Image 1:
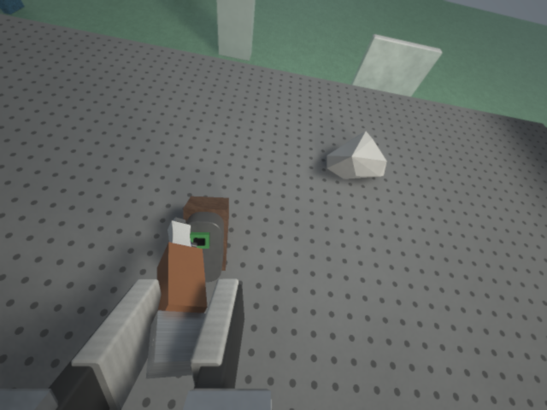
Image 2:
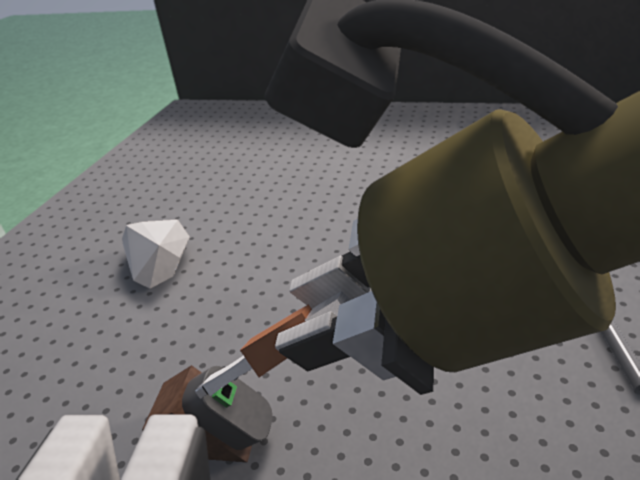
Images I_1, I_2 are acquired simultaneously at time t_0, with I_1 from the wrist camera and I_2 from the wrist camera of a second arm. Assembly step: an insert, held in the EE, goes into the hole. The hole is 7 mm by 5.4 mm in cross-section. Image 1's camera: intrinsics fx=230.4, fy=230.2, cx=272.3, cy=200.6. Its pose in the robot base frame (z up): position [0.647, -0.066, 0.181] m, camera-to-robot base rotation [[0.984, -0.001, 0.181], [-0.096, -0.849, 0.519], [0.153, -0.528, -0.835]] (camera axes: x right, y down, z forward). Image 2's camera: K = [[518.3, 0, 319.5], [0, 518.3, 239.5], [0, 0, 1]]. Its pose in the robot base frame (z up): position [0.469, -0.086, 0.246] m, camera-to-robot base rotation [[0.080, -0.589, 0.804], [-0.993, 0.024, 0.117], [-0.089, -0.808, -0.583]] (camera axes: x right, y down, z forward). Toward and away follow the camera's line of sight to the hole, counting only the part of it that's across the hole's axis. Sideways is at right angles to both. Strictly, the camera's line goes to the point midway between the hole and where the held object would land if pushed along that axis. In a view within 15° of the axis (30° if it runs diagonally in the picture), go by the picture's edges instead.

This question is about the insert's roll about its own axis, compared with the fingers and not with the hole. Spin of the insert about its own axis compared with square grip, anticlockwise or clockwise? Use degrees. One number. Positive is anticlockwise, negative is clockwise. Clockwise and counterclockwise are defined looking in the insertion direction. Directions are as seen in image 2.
-31
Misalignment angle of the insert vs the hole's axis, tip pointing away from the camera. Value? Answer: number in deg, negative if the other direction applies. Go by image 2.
-15
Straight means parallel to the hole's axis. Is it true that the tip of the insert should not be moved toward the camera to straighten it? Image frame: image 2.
Yes
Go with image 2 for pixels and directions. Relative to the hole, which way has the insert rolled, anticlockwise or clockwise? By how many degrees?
Clockwise, 23°
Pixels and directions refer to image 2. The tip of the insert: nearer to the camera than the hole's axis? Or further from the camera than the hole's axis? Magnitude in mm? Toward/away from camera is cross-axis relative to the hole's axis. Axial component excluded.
Nearer, 17.2 mm
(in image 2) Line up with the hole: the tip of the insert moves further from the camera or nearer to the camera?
Further
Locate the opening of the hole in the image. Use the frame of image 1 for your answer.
x=199, y=241
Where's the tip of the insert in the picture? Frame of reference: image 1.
x=179, y=221
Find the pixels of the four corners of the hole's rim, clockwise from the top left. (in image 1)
x=193, y=237, x=205, y=238, x=205, y=245, x=193, y=245
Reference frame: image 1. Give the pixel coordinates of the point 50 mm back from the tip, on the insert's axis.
x=180, y=285
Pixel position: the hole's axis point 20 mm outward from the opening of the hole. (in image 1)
x=193, y=260
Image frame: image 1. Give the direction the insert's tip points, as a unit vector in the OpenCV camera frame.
[-0.35, -0.44, 0.82]
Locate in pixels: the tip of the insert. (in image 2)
x=200, y=392
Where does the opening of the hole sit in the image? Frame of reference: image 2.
x=226, y=390
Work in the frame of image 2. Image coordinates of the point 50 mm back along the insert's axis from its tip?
x=284, y=338
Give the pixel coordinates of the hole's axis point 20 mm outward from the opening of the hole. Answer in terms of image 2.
x=253, y=375
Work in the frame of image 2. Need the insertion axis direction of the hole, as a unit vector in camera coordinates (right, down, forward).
[-0.72, 0.50, 0.48]
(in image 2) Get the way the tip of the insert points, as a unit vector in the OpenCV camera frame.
[-0.80, 0.55, 0.24]
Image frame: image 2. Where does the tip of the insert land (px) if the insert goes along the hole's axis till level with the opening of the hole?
x=197, y=393
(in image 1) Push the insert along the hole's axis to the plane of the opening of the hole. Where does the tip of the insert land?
x=179, y=220
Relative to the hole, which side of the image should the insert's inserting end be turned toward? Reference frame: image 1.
Right
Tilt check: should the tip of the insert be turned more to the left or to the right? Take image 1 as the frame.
right
